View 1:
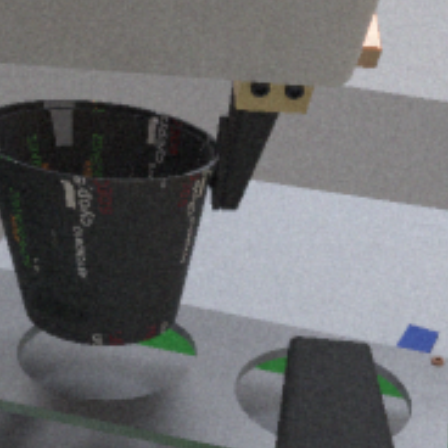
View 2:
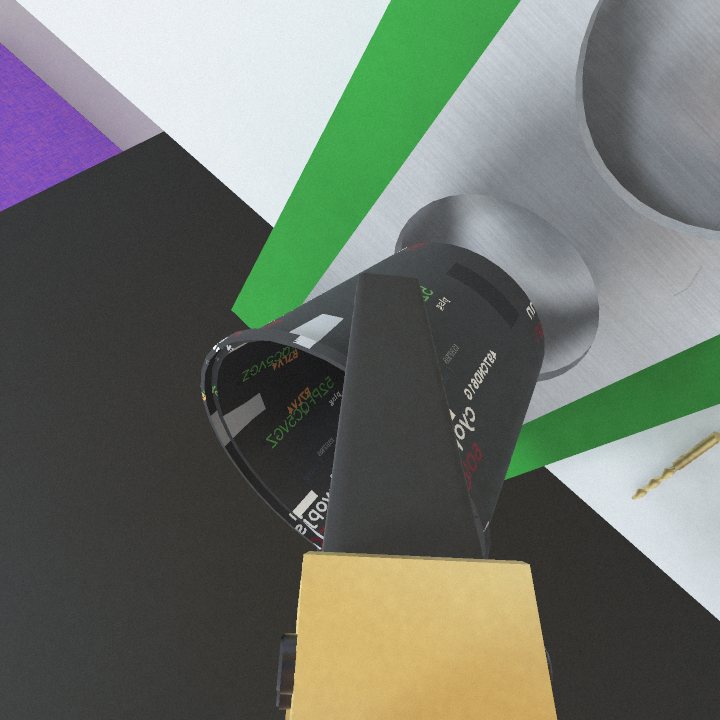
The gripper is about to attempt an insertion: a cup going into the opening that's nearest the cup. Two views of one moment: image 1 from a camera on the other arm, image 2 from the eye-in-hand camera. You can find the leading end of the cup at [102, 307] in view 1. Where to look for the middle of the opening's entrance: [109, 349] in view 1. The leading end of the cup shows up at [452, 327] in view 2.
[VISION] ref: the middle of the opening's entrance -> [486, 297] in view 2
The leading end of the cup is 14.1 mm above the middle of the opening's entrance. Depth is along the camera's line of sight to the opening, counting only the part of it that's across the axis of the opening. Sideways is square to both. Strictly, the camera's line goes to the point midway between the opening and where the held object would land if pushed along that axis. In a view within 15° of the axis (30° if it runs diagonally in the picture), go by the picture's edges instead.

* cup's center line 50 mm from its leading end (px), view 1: [101, 145]
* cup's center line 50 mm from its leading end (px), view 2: [335, 468]
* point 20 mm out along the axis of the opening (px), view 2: [450, 342]
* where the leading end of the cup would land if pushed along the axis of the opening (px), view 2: [478, 297]
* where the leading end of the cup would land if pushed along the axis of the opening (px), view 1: [104, 345]
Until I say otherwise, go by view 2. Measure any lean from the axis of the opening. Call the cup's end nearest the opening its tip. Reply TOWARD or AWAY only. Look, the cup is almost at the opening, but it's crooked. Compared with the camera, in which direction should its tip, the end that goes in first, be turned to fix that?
TOWARD
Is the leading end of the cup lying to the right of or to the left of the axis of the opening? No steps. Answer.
left
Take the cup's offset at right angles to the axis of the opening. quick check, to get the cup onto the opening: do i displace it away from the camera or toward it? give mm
toward the camera, 1.8 mm
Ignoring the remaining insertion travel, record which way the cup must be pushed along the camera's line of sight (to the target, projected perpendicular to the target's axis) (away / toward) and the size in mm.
Toward, 1.8 mm
